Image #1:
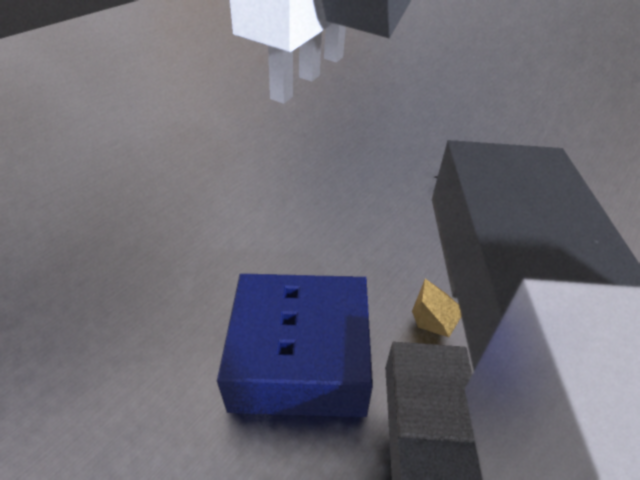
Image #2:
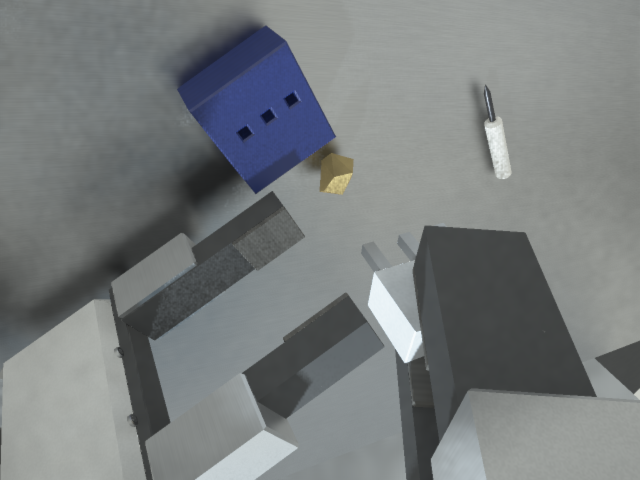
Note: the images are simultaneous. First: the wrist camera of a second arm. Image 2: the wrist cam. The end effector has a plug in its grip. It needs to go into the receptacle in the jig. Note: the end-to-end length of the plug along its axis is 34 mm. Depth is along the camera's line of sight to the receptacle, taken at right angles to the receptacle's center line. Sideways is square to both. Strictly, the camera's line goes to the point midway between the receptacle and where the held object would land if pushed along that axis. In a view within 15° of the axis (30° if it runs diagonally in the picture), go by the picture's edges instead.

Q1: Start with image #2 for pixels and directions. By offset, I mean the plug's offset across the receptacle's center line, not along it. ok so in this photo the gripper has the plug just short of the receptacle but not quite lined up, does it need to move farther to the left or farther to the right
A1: farther to the left
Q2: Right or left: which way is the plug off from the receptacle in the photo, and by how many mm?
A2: Right, 7 mm
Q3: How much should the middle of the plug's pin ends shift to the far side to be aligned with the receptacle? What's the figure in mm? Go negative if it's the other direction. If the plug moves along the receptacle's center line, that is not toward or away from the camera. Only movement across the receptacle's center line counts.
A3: -9
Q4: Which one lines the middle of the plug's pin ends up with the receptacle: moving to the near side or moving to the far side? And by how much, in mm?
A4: 9 mm to the near side
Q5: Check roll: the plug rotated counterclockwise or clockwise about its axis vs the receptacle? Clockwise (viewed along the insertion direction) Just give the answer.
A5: Clockwise
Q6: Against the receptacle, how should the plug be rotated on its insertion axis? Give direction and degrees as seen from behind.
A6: Anticlockwise 28°
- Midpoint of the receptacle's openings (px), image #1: [289, 318]
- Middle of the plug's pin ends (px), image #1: [309, 76]
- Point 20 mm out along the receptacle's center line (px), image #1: [286, 282]
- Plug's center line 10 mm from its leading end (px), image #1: [310, 33]
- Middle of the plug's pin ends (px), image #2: [403, 237]
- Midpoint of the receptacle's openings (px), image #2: [268, 116]
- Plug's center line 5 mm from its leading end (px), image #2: [412, 248]
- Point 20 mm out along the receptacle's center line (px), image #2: [286, 137]
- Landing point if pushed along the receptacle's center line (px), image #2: [293, 119]
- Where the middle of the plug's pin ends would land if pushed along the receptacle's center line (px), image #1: [311, 300]
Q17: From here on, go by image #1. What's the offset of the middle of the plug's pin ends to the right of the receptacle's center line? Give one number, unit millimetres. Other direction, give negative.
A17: 9
